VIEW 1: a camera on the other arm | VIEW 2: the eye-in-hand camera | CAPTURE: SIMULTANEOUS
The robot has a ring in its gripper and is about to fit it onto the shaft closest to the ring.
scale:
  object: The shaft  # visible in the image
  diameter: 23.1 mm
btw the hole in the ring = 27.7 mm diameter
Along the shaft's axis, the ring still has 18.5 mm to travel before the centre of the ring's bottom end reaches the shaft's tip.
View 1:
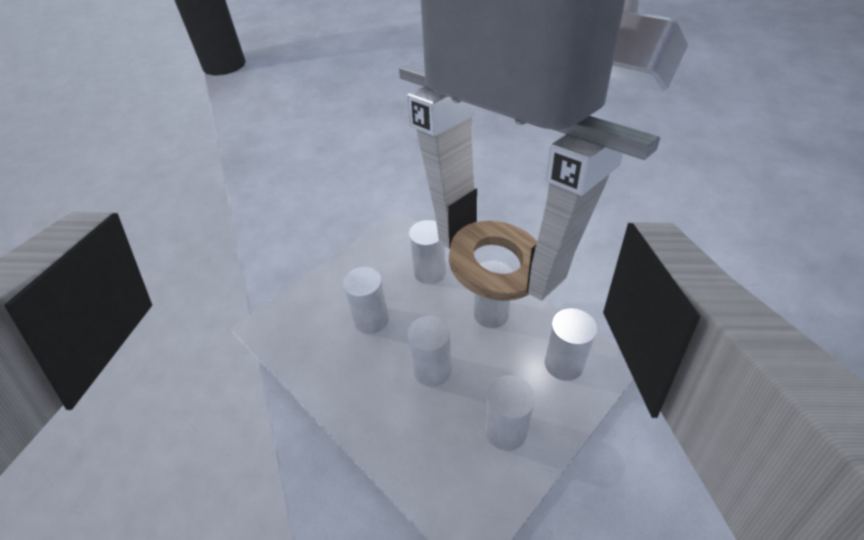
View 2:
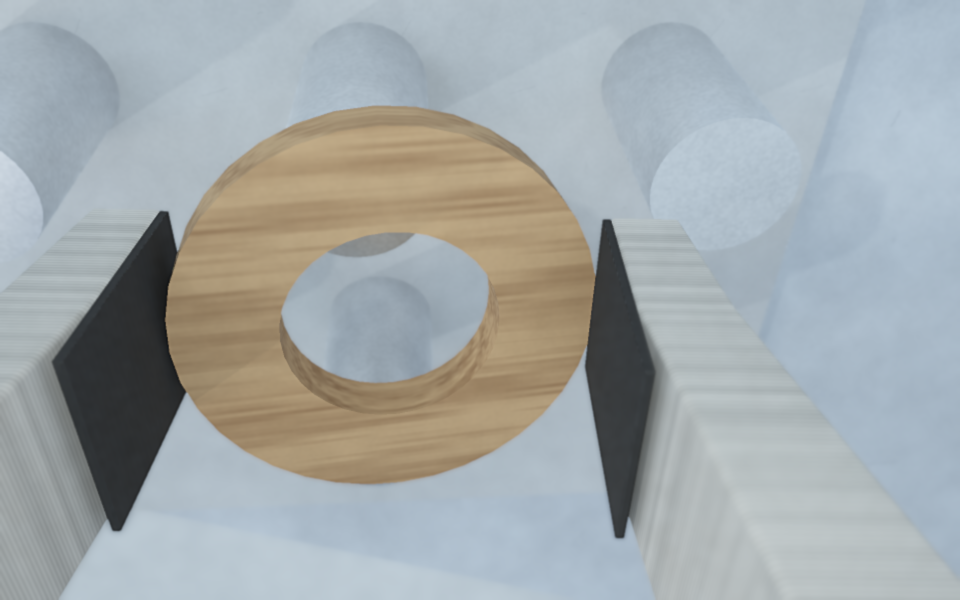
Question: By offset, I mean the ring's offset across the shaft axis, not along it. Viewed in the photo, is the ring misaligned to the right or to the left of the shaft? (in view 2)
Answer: Right
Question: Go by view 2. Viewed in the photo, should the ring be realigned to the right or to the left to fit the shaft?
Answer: Left
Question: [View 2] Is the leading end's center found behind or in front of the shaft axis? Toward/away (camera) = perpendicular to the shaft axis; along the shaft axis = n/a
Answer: Behind
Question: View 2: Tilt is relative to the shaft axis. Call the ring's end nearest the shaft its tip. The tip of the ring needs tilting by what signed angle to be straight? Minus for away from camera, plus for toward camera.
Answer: +6.7°
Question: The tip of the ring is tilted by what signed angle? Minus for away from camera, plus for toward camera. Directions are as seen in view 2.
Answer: -6.7°
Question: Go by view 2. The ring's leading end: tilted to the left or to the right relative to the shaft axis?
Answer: Left
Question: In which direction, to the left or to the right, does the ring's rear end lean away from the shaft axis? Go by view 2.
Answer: Right
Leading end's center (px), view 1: (496, 262)
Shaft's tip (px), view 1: (493, 274)
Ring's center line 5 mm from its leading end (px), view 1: (497, 256)
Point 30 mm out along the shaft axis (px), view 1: (496, 238)
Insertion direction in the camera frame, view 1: [0.05, 0.67, 0.74]
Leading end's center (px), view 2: (387, 300)
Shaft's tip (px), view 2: (353, 193)
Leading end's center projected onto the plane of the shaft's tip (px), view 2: (389, 224)
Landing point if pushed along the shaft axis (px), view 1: (494, 284)
